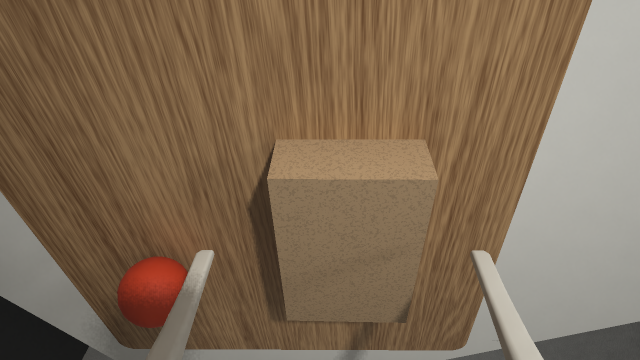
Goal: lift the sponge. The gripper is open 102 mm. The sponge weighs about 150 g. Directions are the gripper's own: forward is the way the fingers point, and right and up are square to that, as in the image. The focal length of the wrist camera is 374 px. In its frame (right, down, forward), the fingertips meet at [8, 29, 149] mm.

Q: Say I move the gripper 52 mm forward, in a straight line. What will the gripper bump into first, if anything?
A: The table

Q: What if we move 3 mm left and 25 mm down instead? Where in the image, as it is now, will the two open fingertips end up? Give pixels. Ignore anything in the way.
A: [219, 289] and [450, 291]

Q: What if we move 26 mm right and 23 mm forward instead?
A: [283, 213] and [516, 212]

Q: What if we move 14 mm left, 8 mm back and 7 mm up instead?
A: [168, 257] and [440, 257]
